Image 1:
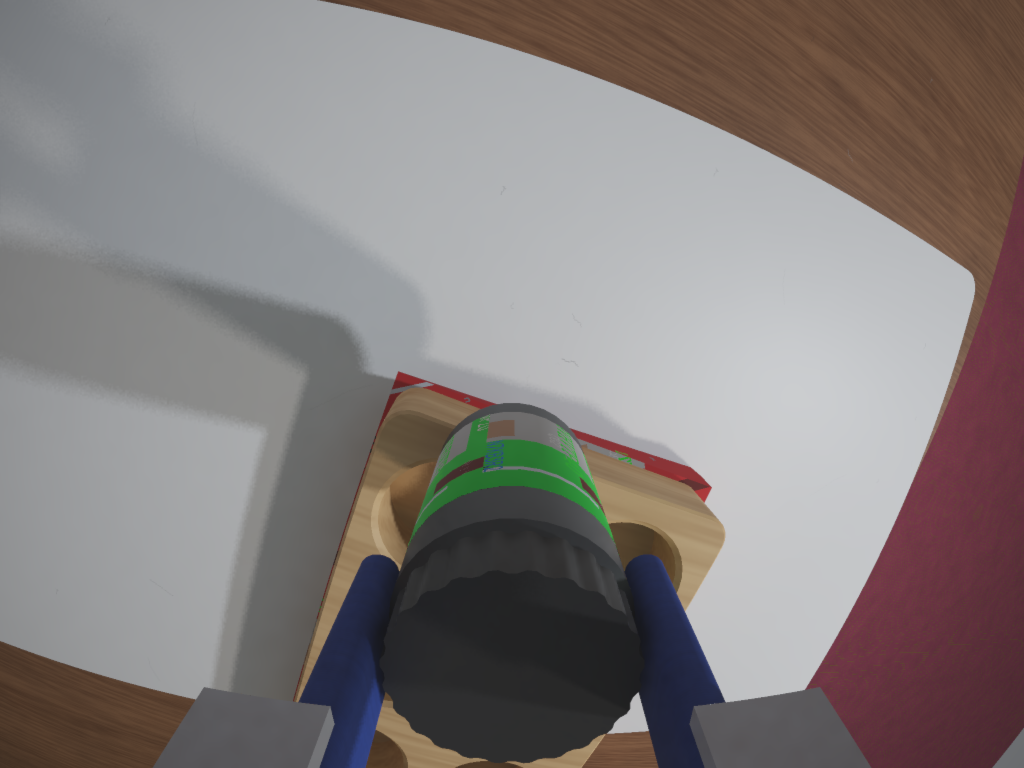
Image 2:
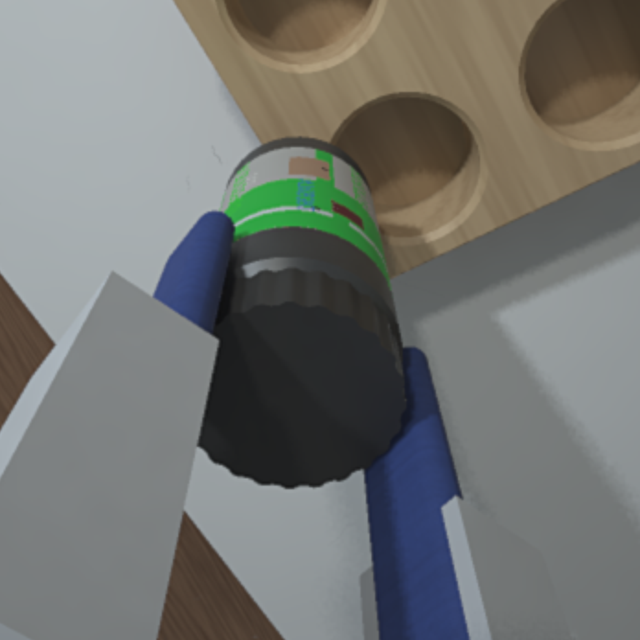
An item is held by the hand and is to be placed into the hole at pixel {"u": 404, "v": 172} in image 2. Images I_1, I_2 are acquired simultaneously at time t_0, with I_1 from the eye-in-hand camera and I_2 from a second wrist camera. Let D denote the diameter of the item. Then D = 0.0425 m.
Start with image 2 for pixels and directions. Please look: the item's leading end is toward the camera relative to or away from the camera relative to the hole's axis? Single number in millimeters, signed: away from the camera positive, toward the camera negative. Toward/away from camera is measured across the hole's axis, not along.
4.0
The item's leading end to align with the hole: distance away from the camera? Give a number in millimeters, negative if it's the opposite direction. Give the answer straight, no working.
-4.0
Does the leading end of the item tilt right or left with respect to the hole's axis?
left
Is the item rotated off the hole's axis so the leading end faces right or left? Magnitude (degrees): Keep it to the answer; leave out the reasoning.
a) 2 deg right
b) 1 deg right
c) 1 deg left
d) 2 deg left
d
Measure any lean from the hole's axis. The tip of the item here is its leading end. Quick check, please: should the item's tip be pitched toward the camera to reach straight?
No
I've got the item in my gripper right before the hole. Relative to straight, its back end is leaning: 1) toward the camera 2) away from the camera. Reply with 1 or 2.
2
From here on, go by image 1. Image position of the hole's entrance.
(444, 527)
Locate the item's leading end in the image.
(512, 472)
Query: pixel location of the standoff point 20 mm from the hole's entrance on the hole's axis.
(441, 557)
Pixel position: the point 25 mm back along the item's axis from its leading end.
(512, 508)
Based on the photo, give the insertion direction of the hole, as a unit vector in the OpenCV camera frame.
[-0.05, -0.22, 0.97]
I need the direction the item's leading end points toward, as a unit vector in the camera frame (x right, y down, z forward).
[0.00, -0.22, 0.98]
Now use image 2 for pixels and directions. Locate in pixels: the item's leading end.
(297, 204)
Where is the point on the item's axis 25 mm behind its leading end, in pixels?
(296, 242)
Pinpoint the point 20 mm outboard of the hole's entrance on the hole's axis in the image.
(411, 195)
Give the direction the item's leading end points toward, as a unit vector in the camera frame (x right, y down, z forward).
[0.07, -0.40, 0.91]
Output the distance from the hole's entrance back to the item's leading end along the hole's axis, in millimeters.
13.1
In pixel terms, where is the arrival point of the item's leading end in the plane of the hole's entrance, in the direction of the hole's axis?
(300, 189)
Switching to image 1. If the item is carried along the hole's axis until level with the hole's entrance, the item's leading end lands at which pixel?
(509, 456)
